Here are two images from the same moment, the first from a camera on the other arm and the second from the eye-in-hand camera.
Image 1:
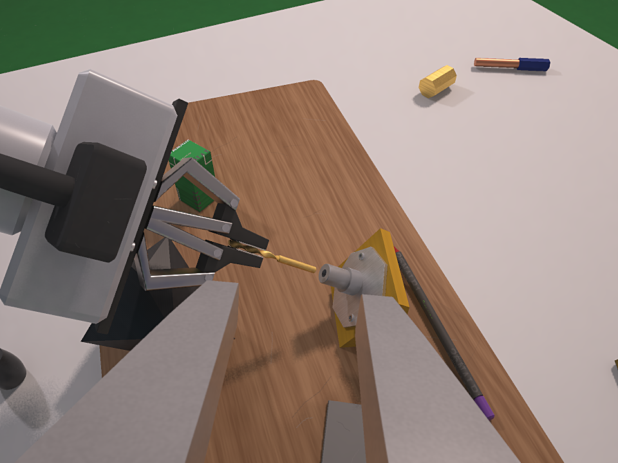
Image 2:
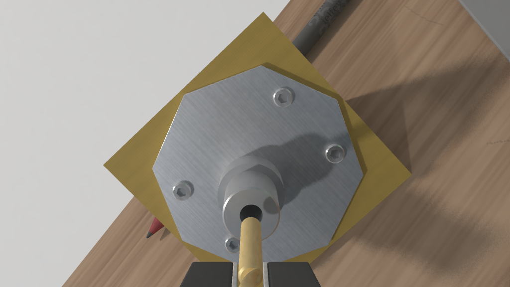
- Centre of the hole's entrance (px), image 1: (324, 273)
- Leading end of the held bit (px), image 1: (314, 270)
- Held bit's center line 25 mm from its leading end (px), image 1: (282, 259)
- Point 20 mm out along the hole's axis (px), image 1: (299, 265)
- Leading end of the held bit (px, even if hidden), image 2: (251, 226)
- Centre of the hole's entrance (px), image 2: (251, 215)
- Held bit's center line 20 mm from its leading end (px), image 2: (250, 259)
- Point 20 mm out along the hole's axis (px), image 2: (251, 245)
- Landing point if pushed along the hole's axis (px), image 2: (250, 215)
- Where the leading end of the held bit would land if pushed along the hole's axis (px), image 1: (324, 273)
